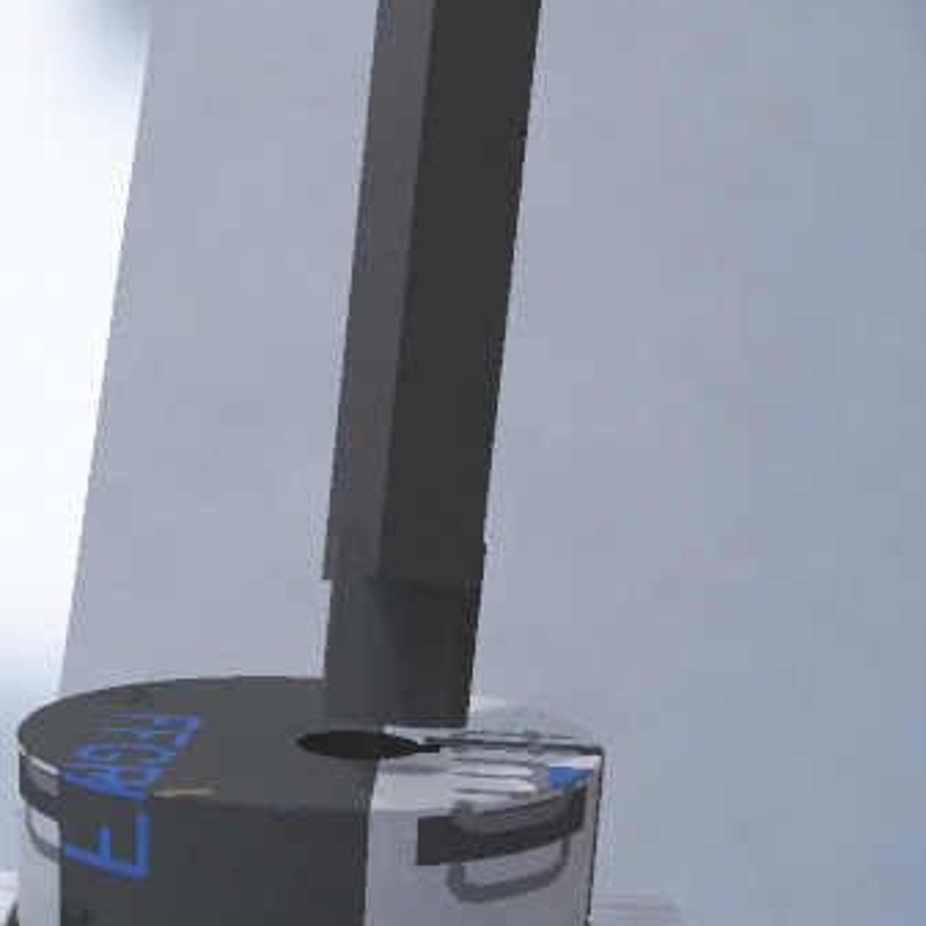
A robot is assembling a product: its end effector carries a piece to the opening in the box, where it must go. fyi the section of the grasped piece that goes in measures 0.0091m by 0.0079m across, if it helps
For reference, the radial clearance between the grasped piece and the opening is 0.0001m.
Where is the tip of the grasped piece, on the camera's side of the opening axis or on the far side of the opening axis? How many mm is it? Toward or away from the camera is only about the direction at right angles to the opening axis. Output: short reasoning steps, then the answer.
Leading end at (381,722), opening at (358,744)
Gap along the axis ≈ 2.5 mm
Pushed straight in, it lands at (379,762)
Its miss has a component of 16.8 px towards the camera
Scale that way ≈ 3.64 px/mm
Offset = 16.8 / 3.64 = 4.6 mm
=> camera's side, 4.6 mm
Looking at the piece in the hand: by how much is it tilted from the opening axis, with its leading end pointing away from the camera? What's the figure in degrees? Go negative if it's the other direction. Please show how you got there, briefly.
If it were straight, the piece would be seen about 78° from end-on
It's seen about 88° from end-on
Its back end leans 88 - 78 = 10° away from the camera, so its leading end points towards the camera
=> -10
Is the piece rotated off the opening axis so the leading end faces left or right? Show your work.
Leading end at (381,722)
30 mm back along its center line: (433,219)
If it were straight, that would be at (409,200)
The difference has a component of 26.4 px right
At about 17.37 px/mm, that's 26.4 / 17.37 = 1.5 mm
Its back end leans asin(1.5 / 30) = 3° that way, so its leading end points left
=> left
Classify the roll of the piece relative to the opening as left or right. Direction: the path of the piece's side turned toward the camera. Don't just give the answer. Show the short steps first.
Across its leading end, its midline runs from (311,716) to (451,728)
Matched to the opening, that would run from (308,715) to (456,730)
So it's rolled about 21° right
=> right
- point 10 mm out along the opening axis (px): (366,590)
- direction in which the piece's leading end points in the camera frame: [-0.09, 0.99, 0.10]
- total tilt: 10°
